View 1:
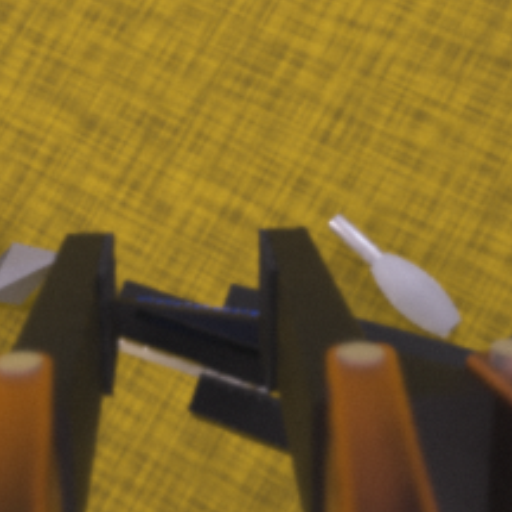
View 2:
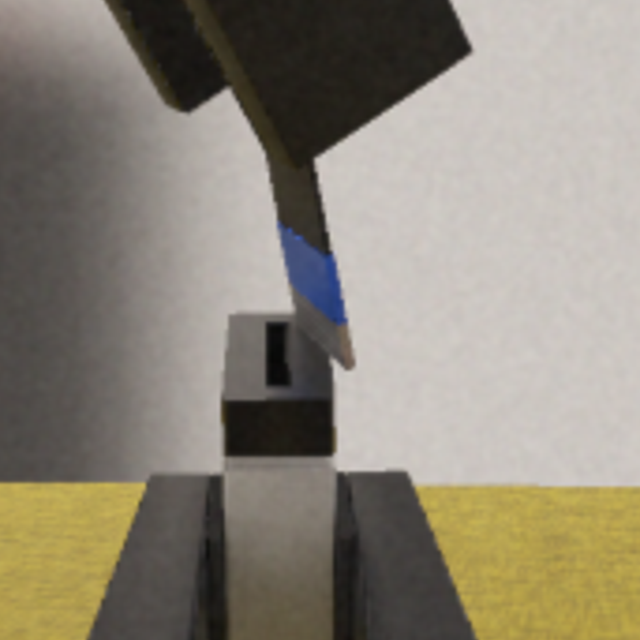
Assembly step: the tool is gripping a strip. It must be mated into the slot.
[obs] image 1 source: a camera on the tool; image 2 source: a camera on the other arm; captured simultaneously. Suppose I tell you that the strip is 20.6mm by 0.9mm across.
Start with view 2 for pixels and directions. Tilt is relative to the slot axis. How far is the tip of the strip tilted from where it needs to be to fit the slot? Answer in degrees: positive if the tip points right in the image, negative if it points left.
+10°
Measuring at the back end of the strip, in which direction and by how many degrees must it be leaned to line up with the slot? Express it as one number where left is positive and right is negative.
-10°
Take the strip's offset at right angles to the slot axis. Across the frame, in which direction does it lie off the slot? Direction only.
right
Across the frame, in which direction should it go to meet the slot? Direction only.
left
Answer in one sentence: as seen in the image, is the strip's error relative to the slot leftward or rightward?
Its error is rightward.
